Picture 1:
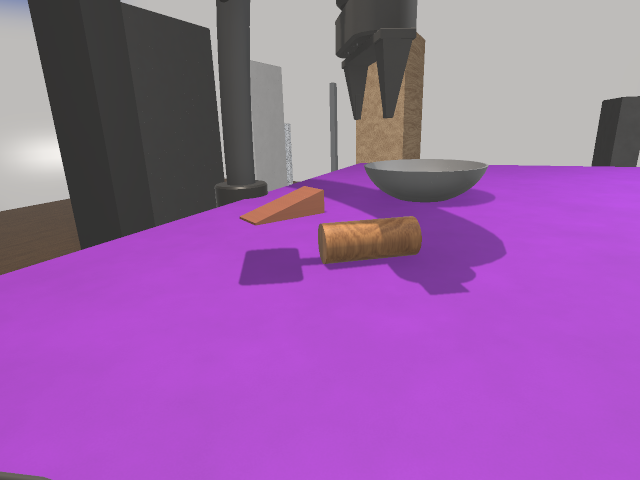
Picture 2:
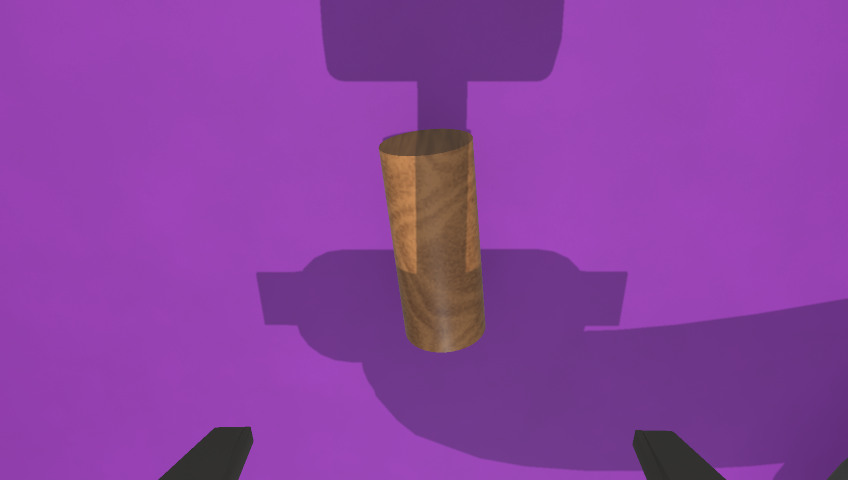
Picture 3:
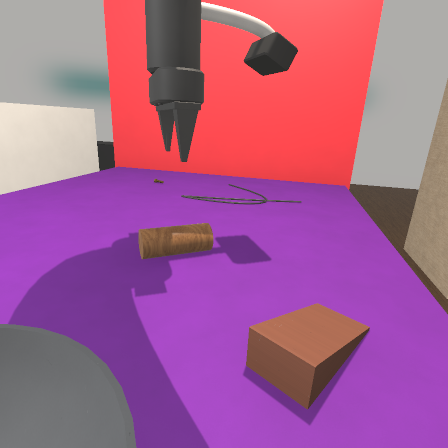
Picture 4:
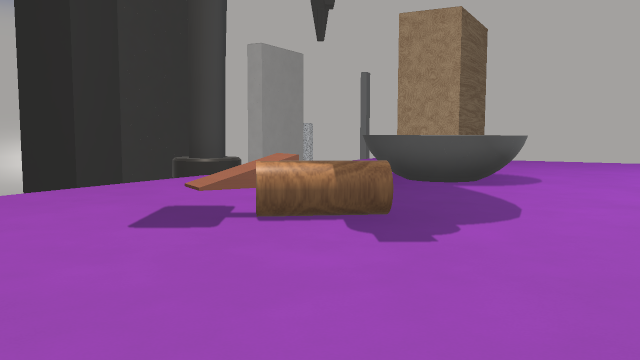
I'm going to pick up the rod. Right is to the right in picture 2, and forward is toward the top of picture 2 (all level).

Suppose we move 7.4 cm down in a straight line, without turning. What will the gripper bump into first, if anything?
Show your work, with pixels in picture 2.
Path of the gripper's tip: (440, 434) to (440, 277)
Height above the table: 11.8 cm to 4.4 cm
Nothing is in the way.
Answer: Nothing
